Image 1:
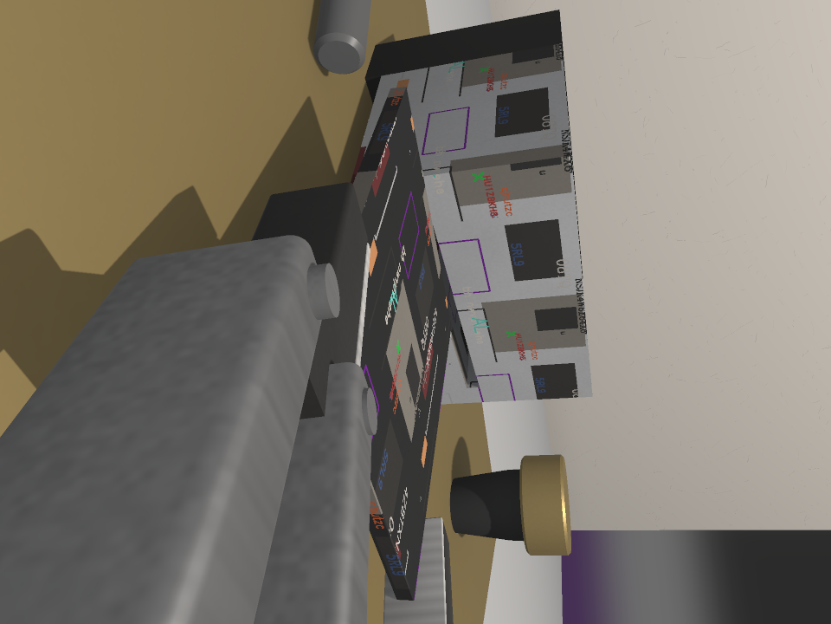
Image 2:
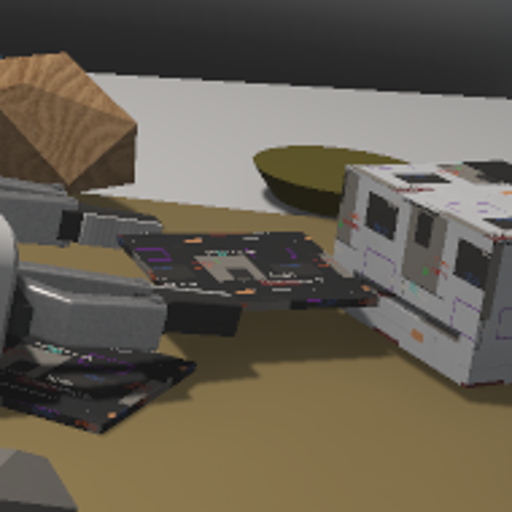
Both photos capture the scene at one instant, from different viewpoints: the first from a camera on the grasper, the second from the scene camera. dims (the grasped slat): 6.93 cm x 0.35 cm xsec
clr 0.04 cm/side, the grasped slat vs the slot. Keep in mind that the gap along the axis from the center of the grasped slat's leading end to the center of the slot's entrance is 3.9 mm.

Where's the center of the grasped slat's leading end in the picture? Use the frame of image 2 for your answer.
[339, 267]

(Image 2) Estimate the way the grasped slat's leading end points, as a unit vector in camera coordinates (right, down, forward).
[0.91, -0.10, 0.41]

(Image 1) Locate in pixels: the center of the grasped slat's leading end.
[425, 221]

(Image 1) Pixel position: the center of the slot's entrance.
[451, 317]

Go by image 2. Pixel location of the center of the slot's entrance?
[404, 304]

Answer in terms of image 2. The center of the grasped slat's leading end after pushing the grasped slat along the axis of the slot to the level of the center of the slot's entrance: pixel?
[347, 267]

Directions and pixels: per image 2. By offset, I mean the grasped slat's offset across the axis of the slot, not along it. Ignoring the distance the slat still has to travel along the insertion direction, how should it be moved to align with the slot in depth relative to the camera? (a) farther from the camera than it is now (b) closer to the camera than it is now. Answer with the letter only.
b

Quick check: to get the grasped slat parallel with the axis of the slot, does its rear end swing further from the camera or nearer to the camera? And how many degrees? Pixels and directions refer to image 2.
5.8° nearer

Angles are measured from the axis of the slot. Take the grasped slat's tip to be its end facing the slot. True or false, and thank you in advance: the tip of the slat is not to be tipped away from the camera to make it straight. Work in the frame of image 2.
False

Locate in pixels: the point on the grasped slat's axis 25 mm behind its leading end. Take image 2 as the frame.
[280, 269]

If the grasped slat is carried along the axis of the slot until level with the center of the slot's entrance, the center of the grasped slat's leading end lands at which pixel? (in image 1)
[426, 211]

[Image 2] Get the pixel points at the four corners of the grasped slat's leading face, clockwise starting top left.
[302, 231], [379, 297], [378, 306], [301, 240]

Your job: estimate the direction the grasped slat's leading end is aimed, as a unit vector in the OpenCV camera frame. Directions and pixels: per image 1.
[0.13, -0.65, 0.75]

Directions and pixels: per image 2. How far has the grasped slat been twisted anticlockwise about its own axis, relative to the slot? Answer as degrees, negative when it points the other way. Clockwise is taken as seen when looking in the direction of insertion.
-2.9

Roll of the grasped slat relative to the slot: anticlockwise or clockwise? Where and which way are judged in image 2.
clockwise

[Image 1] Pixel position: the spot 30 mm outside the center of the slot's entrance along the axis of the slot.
[443, 400]

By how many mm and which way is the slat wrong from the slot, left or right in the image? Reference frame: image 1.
10.3 mm left

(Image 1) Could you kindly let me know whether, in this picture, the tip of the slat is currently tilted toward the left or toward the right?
The tip is tilted toward the right.
